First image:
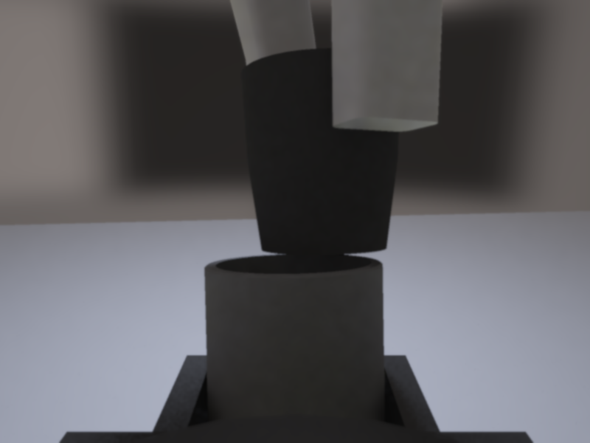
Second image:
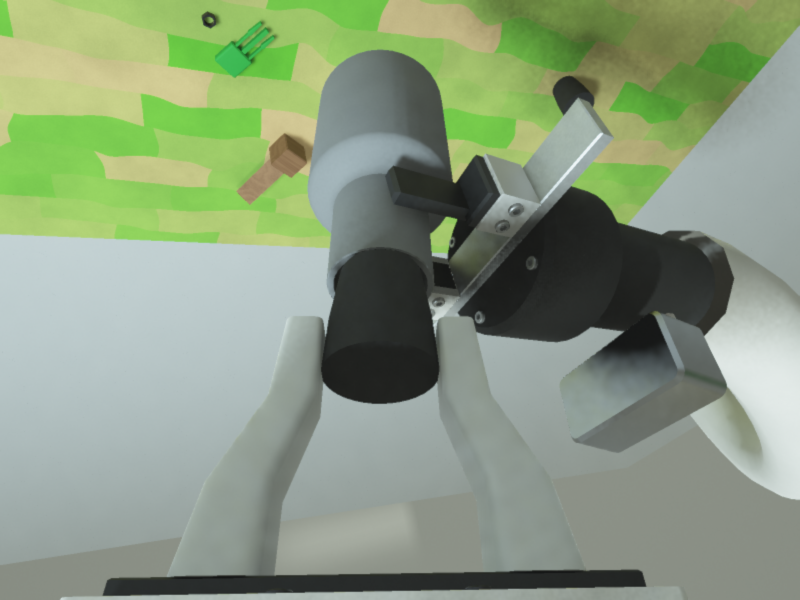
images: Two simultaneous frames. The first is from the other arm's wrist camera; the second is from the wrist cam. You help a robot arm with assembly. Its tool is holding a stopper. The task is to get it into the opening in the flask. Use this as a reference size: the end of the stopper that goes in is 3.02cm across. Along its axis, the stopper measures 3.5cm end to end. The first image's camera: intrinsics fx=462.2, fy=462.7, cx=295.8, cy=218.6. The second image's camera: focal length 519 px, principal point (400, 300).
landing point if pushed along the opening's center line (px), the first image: (323, 260)
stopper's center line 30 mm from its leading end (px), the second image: (380, 358)
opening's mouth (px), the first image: (293, 262)
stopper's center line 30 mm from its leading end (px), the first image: (320, 100)
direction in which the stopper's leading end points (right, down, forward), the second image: [-0.02, -0.77, 0.64]
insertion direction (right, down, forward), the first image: [0.02, 1.00, 0.03]
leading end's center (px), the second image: (380, 278)
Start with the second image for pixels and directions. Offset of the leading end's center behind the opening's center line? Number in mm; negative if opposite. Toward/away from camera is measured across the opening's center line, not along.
-6.8
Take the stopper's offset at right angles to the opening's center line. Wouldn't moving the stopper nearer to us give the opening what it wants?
No
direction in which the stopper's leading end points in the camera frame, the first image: [0.02, 1.00, 0.03]
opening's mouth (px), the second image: (380, 286)
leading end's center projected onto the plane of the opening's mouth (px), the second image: (380, 272)
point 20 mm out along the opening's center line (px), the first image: (291, 161)
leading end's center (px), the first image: (323, 248)
